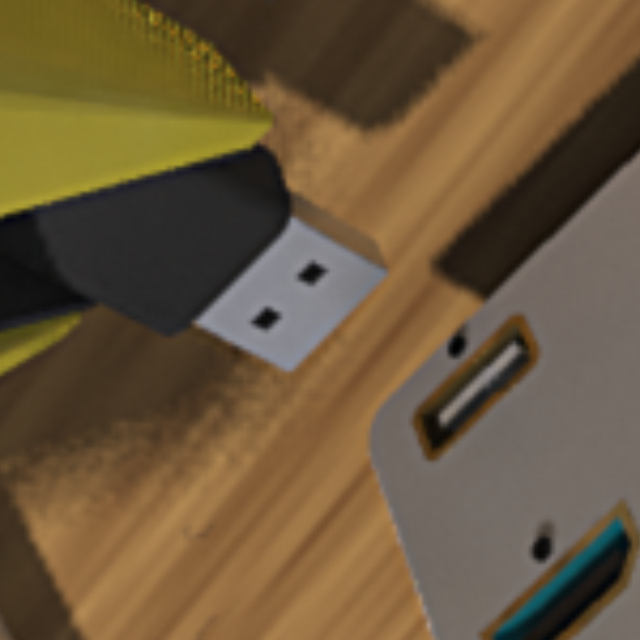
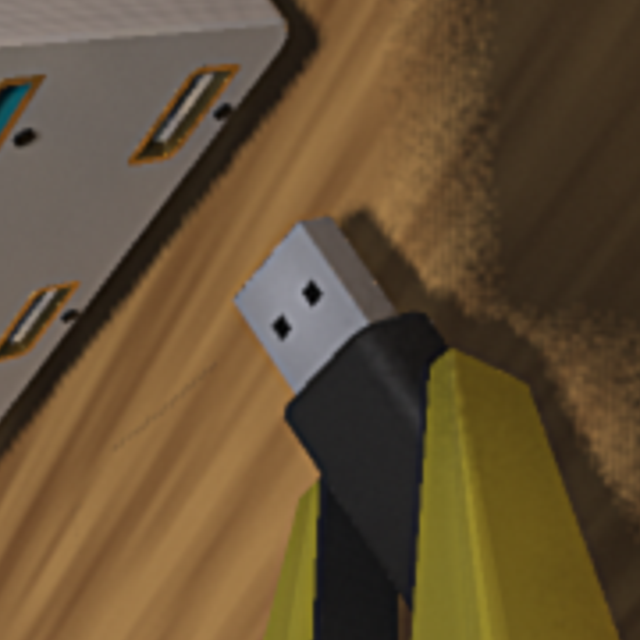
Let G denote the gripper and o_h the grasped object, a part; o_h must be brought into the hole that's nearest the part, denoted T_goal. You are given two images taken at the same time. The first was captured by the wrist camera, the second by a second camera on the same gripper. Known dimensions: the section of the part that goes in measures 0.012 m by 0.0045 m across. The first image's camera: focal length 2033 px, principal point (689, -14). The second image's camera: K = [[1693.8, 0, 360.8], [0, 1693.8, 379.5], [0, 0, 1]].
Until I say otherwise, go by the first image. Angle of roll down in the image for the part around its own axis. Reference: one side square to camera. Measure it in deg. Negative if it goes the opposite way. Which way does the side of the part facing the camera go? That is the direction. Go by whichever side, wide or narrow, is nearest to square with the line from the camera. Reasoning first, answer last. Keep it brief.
Across its tip, its midline runs from (284, 356) to (384, 257)
Square to the camera, that would run from (296, 372) to (371, 242)
So it's rolled about 26° down in the image
Final answer: 26
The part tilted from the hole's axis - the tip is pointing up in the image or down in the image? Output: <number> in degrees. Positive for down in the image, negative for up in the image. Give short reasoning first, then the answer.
Tip at (334, 307)
20 mm back along its center line: (144, 201)
If it were straight, that would be at (144, 200)
The difference has a component of 0.6 px down in the image
At about 13.61 px/mm, that's 0.6 / 13.61 = 0.0 mm
Its back end leans asin(0.0 / 20) = 0° that way
Final answer: 0
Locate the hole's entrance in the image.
(475, 387)
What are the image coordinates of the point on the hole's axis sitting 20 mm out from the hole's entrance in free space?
(308, 293)
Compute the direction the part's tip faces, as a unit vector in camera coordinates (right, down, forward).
[0.61, 0.50, 0.62]
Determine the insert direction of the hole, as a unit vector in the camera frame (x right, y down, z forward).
[0.61, 0.50, 0.62]
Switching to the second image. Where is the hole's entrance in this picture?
(182, 115)
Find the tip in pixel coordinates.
(279, 257)
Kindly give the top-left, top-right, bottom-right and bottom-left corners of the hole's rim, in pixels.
(196, 73), (233, 69), (170, 154), (133, 160)
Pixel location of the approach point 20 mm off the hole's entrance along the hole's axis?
(296, 282)
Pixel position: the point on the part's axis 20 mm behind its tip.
(399, 433)
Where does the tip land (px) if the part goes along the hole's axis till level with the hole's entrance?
(183, 115)
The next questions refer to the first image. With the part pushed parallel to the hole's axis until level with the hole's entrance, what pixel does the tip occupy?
(475, 386)
